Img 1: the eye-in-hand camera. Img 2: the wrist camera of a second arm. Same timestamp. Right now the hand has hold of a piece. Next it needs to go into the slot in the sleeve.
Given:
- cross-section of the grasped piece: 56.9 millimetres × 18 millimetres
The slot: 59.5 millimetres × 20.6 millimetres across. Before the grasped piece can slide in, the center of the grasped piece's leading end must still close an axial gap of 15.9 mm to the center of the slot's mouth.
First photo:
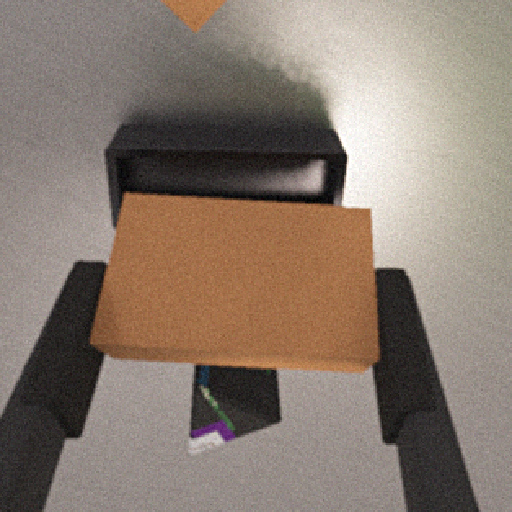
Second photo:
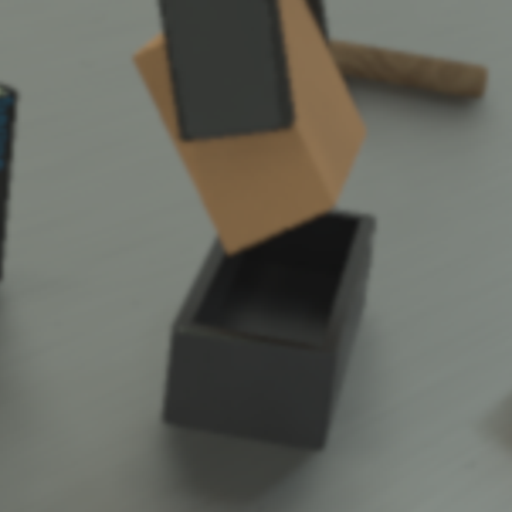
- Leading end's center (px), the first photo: (249, 216)
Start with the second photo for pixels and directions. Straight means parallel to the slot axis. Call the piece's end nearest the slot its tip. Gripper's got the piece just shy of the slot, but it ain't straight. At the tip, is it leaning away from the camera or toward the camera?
Toward
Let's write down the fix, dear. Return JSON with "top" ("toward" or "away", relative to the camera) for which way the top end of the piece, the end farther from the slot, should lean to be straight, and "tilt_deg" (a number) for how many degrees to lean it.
{"top": "toward", "tilt_deg": 9}
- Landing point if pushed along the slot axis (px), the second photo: (291, 279)
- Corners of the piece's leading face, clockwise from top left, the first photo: (125, 192), (371, 207), (358, 237), (141, 224)
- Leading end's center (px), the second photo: (303, 188)
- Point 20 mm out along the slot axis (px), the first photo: (228, 233)
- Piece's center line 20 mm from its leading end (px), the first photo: (242, 297)
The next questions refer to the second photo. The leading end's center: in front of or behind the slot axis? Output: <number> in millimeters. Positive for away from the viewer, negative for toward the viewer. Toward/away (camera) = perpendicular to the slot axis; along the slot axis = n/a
-5.3
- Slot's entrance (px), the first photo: (229, 192)
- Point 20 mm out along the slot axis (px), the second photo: (297, 153)
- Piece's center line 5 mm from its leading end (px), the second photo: (289, 161)
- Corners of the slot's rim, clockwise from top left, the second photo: (249, 199), (361, 217), (321, 345), (190, 323)
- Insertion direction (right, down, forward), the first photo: [-0.08, -0.44, 0.89]
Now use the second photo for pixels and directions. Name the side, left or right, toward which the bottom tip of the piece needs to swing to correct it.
left
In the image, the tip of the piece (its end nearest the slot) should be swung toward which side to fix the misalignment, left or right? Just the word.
left
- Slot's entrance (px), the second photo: (282, 266)
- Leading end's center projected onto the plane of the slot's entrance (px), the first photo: (247, 186)
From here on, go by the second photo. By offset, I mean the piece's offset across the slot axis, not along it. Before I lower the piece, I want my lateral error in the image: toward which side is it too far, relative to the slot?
The right.
